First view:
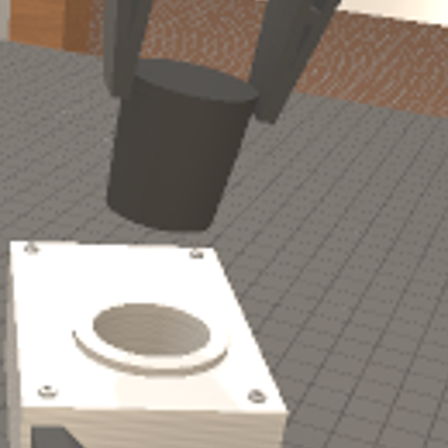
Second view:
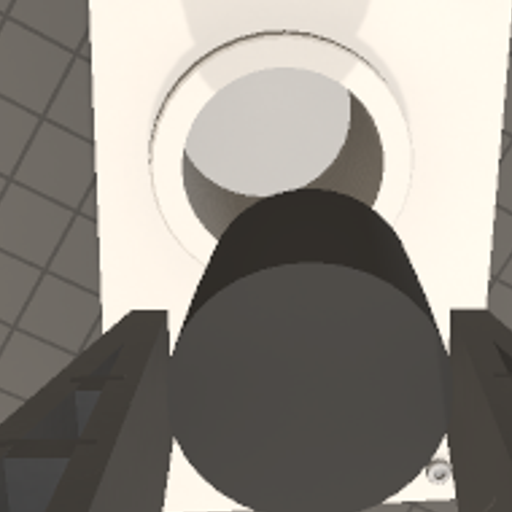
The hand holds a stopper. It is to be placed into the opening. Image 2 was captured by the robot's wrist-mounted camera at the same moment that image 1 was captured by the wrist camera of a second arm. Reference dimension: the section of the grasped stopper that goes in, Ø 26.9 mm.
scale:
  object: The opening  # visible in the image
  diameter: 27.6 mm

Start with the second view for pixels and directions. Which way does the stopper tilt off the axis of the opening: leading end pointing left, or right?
Right
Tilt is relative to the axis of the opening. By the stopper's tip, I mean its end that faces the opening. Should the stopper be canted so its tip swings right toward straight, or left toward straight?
Left
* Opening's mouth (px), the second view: (284, 167)
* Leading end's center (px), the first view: (158, 210)
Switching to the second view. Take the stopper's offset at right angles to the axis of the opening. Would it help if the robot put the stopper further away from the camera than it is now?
No
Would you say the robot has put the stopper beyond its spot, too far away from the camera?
Yes
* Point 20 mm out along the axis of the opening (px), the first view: (161, 248)
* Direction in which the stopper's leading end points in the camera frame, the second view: [-0.07, -0.40, 0.91]
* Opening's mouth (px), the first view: (151, 329)
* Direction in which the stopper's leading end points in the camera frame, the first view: [-0.18, 0.83, 0.53]
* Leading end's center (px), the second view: (310, 286)
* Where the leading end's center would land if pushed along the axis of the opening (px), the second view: (286, 214)
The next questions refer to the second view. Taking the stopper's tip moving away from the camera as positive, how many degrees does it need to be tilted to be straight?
-3°
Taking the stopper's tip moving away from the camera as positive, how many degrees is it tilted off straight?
3°
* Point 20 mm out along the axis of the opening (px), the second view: (302, 215)
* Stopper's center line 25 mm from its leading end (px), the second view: (310, 376)
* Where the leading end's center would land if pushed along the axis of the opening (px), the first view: (146, 316)
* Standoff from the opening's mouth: 26.3 mm
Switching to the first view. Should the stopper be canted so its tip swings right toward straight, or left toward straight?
Right
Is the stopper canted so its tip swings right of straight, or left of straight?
Left
